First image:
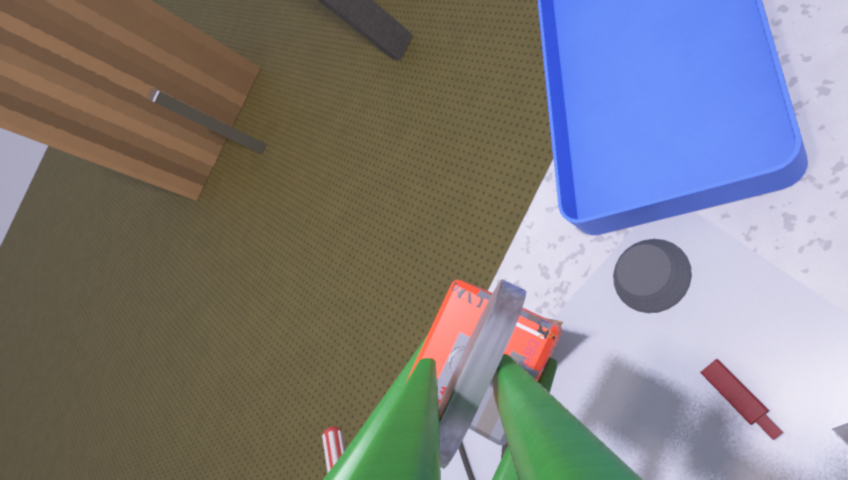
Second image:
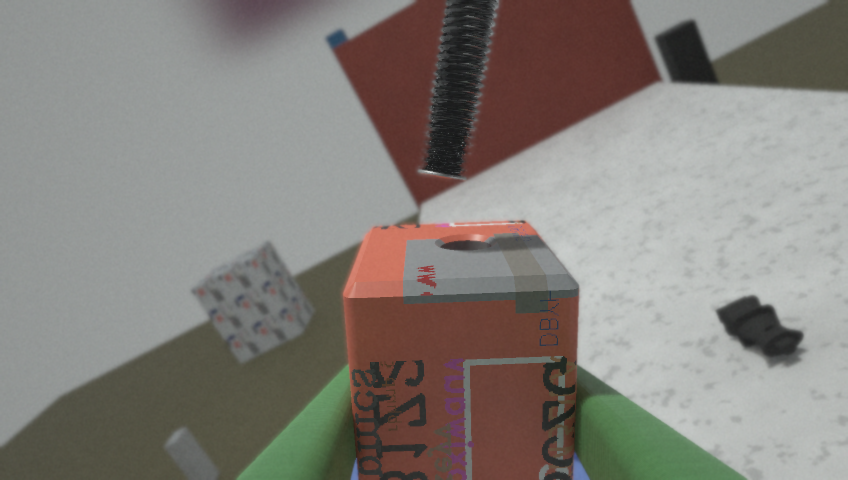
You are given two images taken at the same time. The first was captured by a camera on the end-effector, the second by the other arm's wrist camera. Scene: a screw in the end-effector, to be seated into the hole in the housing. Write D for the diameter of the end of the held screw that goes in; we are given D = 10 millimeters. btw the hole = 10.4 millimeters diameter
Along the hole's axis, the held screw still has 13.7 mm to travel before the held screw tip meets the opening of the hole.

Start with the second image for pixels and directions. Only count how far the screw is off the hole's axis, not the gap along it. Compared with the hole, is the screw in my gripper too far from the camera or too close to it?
It's too close to the camera.
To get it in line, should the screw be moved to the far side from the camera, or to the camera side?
To the far side from the camera, 2.9 mm.
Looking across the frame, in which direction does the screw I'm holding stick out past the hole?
To the left.
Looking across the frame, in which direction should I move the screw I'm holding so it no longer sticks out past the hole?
To the right.
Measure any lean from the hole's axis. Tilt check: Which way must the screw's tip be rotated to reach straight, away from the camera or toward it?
The tip must be rotated 8° away from the camera.
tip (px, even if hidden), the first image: (463, 361)
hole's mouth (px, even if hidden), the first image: (487, 357)
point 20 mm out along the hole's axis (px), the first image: (476, 361)
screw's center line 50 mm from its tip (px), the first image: (473, 371)
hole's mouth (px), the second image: (465, 241)
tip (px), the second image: (441, 177)
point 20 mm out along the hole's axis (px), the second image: (463, 141)
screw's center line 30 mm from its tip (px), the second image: (470, 15)
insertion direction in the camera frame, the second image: [0.04, 0.97, 0.26]
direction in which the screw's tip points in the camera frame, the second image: [-0.17, 0.98, 0.13]
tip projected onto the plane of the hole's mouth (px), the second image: (444, 246)
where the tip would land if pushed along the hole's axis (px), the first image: (472, 358)
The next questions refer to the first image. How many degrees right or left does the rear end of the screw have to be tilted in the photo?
14° left.
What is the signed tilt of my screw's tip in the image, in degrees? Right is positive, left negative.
-14°
